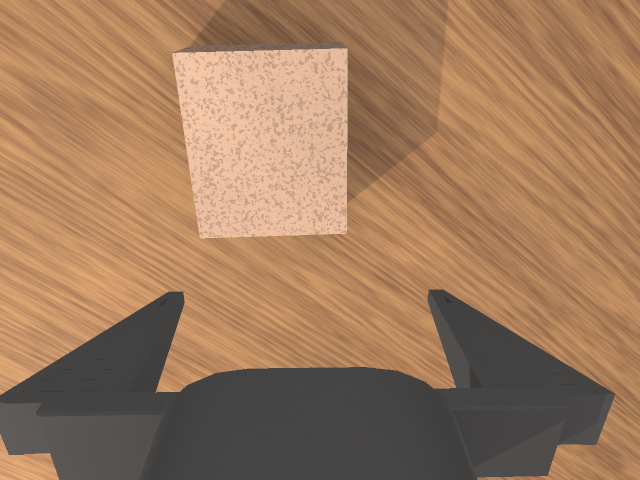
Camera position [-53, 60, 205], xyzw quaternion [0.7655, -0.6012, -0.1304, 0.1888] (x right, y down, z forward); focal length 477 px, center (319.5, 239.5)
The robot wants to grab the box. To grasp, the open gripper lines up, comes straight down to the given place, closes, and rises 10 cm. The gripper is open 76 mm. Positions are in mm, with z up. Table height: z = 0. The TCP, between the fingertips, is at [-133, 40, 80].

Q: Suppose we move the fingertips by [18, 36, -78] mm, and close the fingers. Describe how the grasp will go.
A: A finger hits the box on the way in.

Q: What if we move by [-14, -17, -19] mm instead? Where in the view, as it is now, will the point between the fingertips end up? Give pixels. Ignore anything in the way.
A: [342, 309]

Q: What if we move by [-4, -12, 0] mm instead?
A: [339, 313]

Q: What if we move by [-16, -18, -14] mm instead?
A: [344, 319]

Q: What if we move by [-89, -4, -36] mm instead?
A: [269, 413]

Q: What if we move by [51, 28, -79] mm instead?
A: [267, 72]

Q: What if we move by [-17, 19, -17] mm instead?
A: [243, 299]

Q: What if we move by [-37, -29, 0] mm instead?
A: [361, 397]
